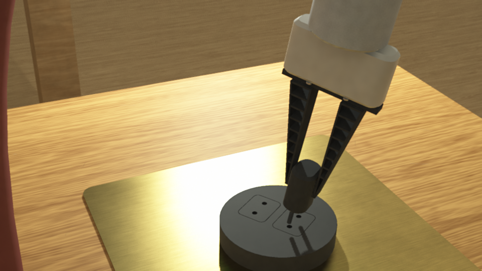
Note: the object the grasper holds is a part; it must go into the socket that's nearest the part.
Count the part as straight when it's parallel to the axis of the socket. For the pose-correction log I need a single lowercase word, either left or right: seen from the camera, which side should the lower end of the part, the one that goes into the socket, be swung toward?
right
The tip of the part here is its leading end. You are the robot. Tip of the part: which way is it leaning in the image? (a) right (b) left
b
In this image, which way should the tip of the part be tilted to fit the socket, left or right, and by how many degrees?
Right, 9 degrees
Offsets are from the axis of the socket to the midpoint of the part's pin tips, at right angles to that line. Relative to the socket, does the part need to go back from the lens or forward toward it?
Back from the lens, 3.2 mm.
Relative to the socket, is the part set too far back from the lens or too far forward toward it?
Too far forward toward the lens, 3.2 mm.
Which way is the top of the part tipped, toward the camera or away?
toward
